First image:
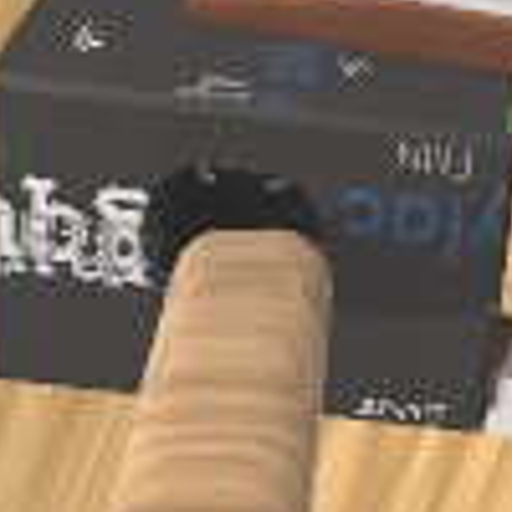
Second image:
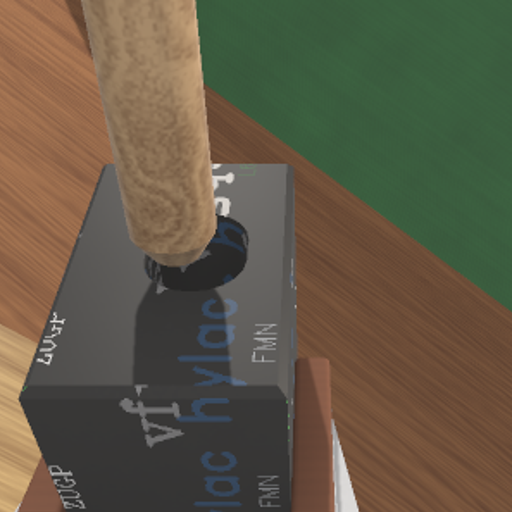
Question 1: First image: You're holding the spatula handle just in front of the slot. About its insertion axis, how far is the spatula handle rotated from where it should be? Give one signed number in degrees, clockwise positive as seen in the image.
-7°

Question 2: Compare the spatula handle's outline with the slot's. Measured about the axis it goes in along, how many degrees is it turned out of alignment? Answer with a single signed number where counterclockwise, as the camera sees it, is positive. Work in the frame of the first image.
+7 degrees

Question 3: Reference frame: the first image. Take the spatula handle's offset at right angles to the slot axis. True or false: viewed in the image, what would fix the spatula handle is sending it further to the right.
False

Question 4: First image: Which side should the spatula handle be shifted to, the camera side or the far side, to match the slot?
The camera side, 1.7 mm.

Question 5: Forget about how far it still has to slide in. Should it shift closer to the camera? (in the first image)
Yes

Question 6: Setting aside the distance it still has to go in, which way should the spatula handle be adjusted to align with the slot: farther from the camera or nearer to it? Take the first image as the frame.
Nearer
